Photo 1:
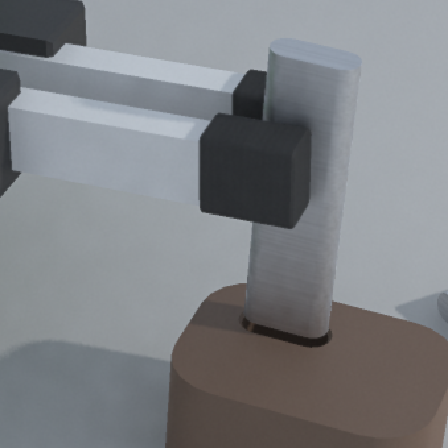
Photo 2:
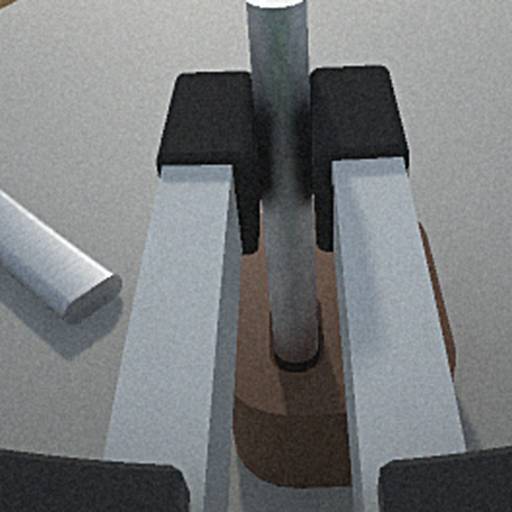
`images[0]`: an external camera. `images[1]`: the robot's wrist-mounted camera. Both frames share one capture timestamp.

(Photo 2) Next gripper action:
It's lined up and straight, so guide it straight in.
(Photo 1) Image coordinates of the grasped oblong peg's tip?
(286, 320)
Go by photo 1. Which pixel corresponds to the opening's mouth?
(285, 327)
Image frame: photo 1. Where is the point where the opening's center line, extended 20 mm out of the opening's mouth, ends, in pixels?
(294, 243)
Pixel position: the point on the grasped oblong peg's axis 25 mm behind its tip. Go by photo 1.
(297, 214)
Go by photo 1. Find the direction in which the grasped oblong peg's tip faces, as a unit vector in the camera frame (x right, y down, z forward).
[-0.07, 0.80, 0.59]
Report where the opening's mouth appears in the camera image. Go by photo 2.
(296, 330)
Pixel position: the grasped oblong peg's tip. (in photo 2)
(295, 323)
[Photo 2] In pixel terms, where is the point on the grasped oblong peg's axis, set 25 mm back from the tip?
(289, 208)
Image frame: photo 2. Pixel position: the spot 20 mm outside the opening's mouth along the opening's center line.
(291, 242)
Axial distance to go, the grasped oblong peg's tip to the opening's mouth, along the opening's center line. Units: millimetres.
1.6 mm
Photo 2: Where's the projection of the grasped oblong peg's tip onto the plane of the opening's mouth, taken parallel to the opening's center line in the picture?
(296, 330)
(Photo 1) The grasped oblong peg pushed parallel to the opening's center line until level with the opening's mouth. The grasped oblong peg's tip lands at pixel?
(285, 327)
